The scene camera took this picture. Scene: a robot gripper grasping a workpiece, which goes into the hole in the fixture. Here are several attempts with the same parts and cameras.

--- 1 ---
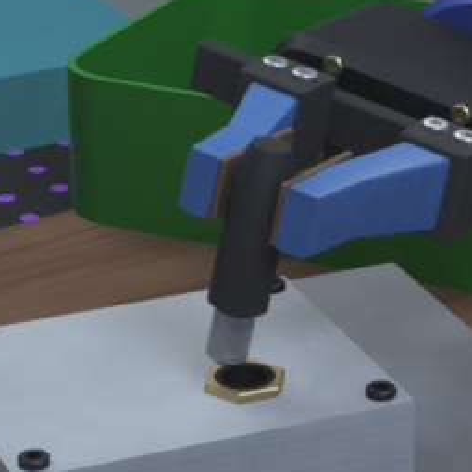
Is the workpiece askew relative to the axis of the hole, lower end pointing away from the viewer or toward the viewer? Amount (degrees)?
Away, 1.2°
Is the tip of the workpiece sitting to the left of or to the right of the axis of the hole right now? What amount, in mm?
Left, 4.1 mm
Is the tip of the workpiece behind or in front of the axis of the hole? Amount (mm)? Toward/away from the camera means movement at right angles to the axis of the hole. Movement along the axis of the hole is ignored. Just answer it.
Behind, 0.4 mm
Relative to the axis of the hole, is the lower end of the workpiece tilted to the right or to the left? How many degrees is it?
Left, 11.7°
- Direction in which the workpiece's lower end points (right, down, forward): [-0.21, 0.91, 0.35]

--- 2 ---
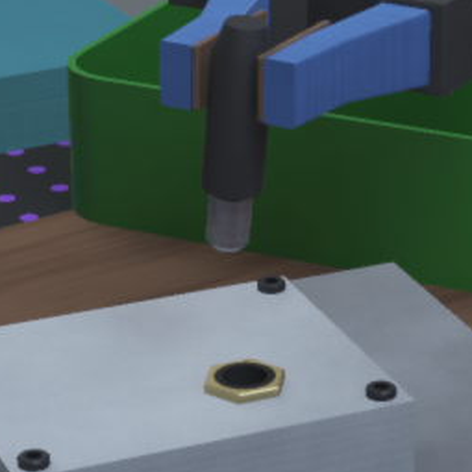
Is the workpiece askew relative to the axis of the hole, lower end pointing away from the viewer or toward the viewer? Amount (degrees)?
Away, 3.1°
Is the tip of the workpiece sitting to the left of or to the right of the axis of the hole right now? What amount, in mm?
Left, 3.4 mm
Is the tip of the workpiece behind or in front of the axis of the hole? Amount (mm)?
Behind, 2.1 mm
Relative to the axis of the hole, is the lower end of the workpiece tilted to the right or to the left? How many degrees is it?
Left, 5.1°
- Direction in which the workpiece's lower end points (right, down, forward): [-0.10, 0.91, 0.39]

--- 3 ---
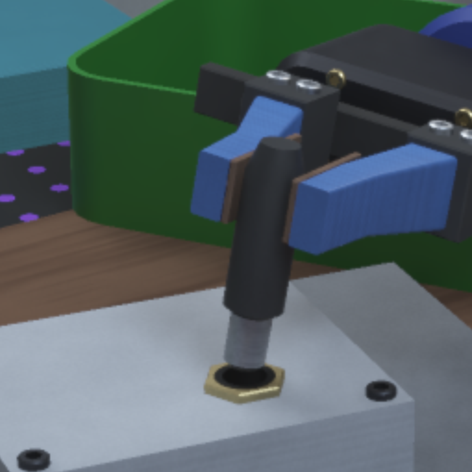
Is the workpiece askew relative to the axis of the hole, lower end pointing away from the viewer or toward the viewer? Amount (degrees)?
Toward, 3.0°
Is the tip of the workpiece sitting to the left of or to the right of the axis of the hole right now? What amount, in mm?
Left, 0.3 mm
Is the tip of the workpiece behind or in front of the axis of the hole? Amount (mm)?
Behind, 0.1 mm
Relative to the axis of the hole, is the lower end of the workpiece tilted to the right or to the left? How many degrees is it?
Left, 9.6°
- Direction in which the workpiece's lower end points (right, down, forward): [-0.17, 0.94, 0.28]

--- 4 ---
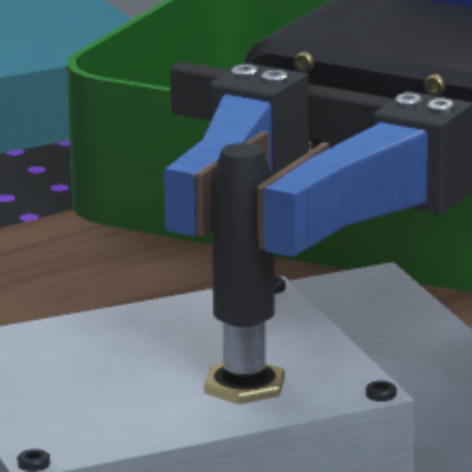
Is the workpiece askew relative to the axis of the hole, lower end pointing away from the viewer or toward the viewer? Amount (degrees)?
0.0°
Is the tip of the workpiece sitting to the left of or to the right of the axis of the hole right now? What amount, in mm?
0.0 mm
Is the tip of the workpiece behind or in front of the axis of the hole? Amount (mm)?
Behind, 0.3 mm
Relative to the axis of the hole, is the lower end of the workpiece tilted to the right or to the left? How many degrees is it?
0.0°
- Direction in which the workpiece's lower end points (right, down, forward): [-0.01, 0.94, 0.35]

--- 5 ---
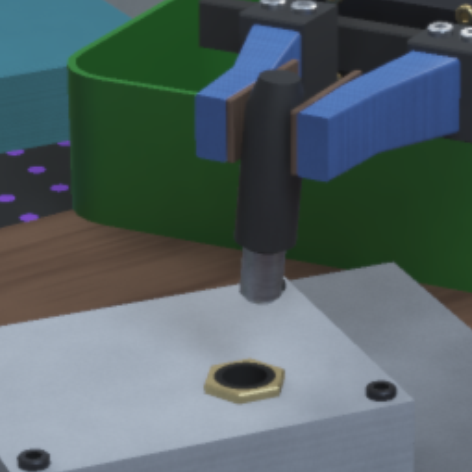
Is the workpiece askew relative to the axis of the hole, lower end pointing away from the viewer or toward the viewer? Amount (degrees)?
Away, 1.0°
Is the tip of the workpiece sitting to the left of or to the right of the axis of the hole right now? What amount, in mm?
Right, 3.5 mm
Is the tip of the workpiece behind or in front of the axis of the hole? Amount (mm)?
Behind, 3.3 mm
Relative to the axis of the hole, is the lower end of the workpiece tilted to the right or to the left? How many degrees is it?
Left, 5.2°
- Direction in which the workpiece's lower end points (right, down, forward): [-0.10, 0.93, 0.36]

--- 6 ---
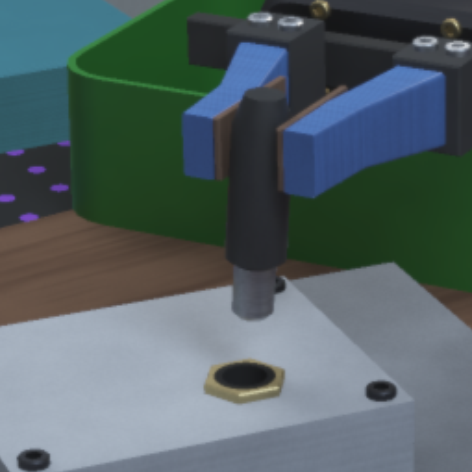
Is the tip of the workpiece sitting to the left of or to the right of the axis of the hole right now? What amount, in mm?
Right, 1.9 mm
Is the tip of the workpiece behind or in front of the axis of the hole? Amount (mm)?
Behind, 5.5 mm
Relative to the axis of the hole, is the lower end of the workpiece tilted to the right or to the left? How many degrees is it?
Left, 3.5°
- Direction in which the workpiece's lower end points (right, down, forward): [-0.07, 0.93, 0.35]
